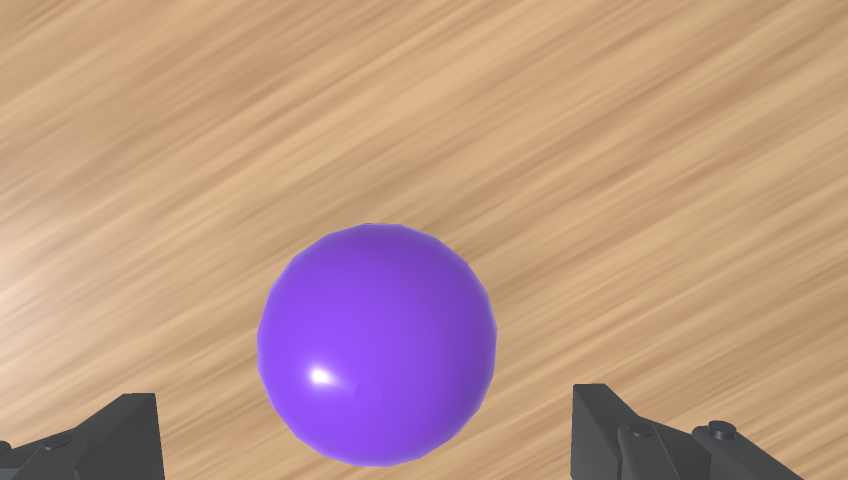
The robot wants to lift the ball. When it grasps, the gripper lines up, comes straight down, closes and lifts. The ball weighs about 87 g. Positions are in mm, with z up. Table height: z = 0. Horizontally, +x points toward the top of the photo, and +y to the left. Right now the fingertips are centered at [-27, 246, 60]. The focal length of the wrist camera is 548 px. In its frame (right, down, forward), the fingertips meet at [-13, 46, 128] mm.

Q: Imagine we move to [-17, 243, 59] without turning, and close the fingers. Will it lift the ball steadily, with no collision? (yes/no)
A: no

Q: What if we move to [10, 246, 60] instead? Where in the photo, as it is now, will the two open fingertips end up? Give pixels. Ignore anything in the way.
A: [145, 285] and [579, 277]
